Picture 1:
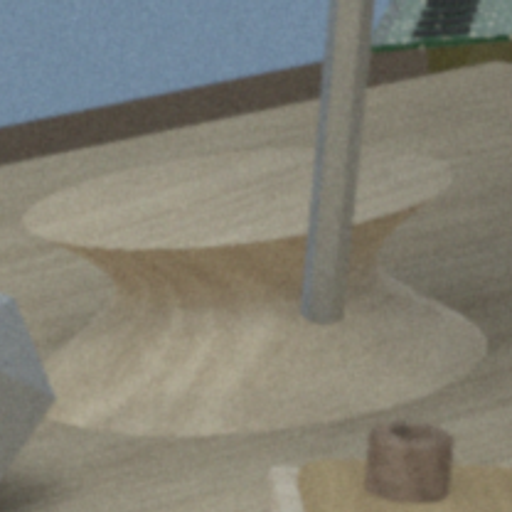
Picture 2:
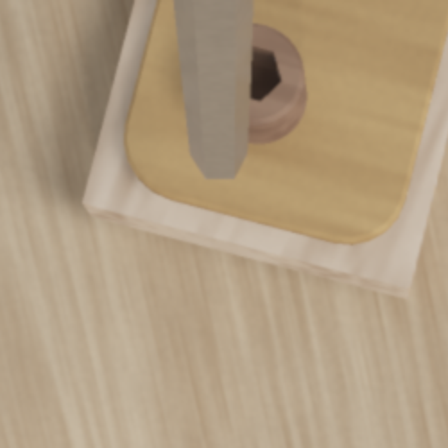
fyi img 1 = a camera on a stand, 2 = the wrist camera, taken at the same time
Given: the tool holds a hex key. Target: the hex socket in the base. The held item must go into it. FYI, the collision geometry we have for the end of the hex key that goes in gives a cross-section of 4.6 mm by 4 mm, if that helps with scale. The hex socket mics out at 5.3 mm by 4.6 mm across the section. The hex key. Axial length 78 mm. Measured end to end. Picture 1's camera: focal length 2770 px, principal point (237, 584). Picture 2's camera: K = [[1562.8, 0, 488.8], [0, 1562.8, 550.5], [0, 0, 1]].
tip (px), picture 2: (218, 155)
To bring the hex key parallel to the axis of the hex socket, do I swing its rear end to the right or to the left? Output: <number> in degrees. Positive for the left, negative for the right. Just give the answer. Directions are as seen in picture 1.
1
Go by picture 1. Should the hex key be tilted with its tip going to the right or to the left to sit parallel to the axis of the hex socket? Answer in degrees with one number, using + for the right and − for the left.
1
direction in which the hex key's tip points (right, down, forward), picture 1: [-0.08, 0.91, 0.41]
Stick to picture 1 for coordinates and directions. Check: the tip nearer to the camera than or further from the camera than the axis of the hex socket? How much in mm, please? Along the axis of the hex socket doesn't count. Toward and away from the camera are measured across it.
2 mm nearer
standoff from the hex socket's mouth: 12 mm
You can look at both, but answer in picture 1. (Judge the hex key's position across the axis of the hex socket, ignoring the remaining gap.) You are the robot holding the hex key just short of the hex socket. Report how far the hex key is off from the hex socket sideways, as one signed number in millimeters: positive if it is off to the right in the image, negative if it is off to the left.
-11 mm
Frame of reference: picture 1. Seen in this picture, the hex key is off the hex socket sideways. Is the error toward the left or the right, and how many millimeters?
Toward the left, 11 mm
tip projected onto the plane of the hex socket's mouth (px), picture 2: (231, 192)
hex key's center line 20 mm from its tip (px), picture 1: (339, 131)
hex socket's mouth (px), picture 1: (411, 432)
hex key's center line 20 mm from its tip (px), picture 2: (216, 82)
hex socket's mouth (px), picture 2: (252, 72)
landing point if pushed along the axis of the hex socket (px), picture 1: (312, 429)
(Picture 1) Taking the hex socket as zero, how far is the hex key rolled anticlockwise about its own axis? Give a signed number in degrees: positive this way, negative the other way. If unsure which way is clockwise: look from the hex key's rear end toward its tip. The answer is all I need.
17
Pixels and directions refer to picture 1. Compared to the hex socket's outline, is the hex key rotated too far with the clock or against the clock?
against
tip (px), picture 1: (321, 319)
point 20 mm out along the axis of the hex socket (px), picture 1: (430, 247)
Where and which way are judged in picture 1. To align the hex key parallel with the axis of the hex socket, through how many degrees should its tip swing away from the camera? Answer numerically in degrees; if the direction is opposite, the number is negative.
-5
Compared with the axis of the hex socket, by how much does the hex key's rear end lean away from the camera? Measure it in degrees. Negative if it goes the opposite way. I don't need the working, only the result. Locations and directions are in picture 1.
-5
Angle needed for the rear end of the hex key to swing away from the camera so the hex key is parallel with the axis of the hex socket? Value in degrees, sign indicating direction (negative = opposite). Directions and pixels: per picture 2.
3
